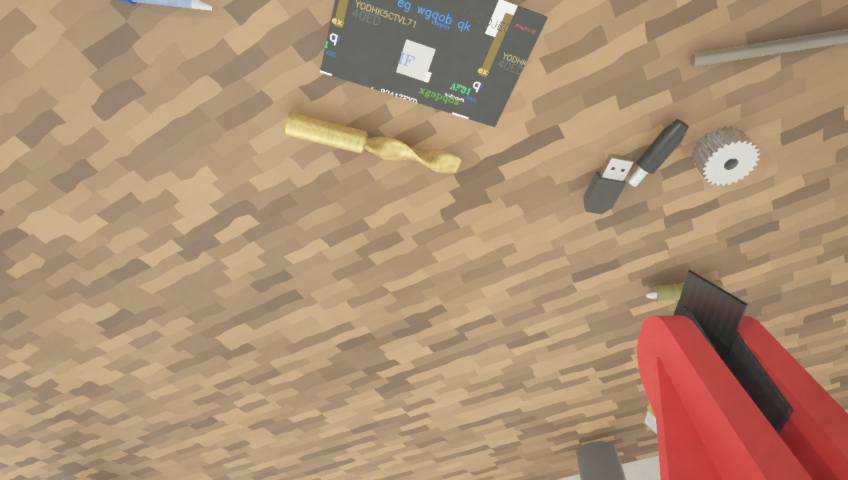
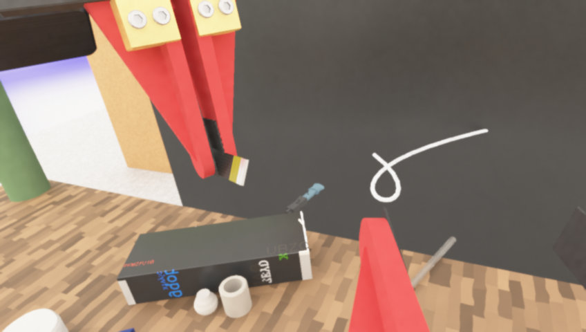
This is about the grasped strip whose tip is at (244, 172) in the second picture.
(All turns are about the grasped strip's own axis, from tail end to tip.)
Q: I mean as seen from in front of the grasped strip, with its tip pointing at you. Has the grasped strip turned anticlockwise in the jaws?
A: No
